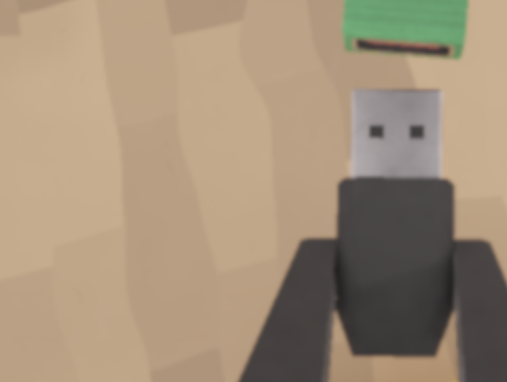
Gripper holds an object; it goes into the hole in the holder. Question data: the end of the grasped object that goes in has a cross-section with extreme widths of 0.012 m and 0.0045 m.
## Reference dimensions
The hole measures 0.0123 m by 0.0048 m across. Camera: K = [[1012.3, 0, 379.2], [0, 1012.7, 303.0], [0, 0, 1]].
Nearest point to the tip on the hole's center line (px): (399, 88)
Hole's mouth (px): (403, 47)
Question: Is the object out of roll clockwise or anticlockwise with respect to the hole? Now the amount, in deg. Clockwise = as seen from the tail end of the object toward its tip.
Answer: 0°
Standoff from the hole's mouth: 5 mm
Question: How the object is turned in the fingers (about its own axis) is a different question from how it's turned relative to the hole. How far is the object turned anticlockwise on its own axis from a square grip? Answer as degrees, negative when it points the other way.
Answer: 0
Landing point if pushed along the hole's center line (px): (400, 53)
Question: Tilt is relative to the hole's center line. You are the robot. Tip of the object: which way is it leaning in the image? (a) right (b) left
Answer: b
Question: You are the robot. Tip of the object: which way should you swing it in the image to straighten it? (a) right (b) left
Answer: a
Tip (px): (397, 92)
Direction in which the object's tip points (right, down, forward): [0.01, -1.00, 0.02]
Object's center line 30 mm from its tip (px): (394, 315)
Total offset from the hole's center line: 3 mm
